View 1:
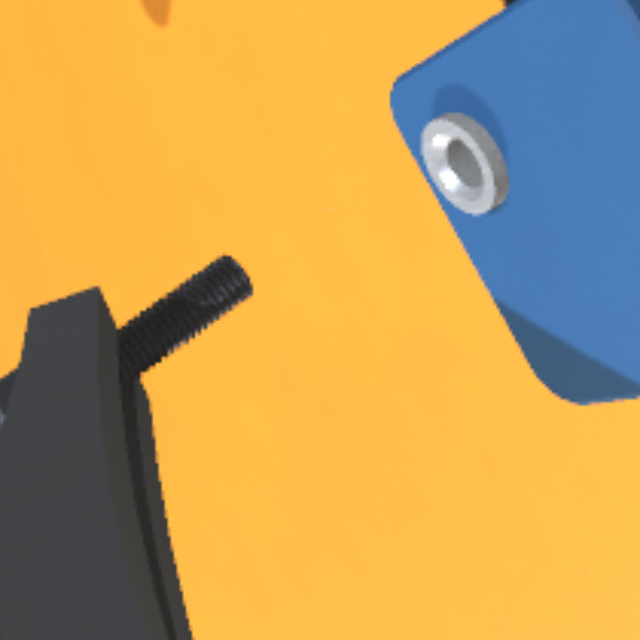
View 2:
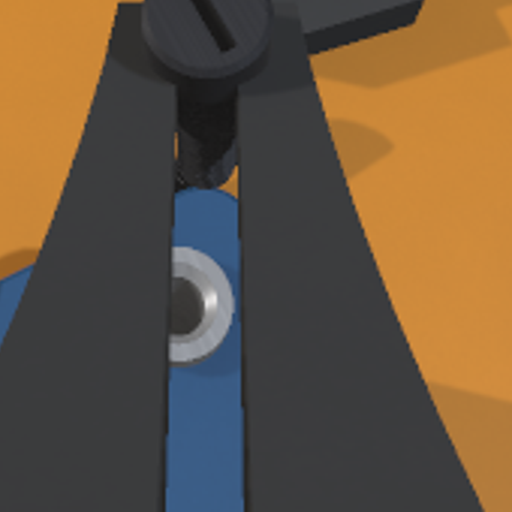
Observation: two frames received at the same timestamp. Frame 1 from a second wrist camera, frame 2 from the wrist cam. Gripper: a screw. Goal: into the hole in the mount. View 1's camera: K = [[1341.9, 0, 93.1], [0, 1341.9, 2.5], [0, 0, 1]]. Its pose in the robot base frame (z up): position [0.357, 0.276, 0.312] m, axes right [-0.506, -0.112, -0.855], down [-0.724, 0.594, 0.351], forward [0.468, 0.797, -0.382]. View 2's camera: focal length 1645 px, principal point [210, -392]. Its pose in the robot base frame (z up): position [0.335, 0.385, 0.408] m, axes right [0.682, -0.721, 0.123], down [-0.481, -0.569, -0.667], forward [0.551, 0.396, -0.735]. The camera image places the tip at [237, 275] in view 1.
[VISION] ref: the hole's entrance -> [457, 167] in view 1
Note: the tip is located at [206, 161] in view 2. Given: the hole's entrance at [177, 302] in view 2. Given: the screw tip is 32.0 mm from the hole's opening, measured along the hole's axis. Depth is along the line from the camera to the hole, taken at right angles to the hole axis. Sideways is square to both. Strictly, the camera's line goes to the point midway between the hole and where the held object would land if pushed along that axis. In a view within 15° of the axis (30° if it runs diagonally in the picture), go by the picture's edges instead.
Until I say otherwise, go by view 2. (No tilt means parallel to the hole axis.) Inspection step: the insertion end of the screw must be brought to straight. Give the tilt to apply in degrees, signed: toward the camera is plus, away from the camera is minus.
4°

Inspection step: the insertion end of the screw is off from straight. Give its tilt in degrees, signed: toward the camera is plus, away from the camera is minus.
-4°

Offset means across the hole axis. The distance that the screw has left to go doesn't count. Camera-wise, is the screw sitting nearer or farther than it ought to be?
farther

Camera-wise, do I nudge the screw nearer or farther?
nearer

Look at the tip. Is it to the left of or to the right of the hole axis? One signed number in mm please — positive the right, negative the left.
-1.3

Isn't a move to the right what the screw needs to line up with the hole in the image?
Yes

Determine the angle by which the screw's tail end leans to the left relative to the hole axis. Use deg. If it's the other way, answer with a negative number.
6
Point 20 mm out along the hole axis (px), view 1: [330, 233]
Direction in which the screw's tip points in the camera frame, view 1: [0.80, -0.46, 0.38]
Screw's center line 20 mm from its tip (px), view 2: [207, 77]
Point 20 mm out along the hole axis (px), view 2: [198, 234]
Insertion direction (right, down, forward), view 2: [-0.12, 0.67, 0.74]
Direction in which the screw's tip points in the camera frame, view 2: [0.00, 0.64, 0.77]
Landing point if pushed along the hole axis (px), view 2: [172, 278]
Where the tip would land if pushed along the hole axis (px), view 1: [443, 166]
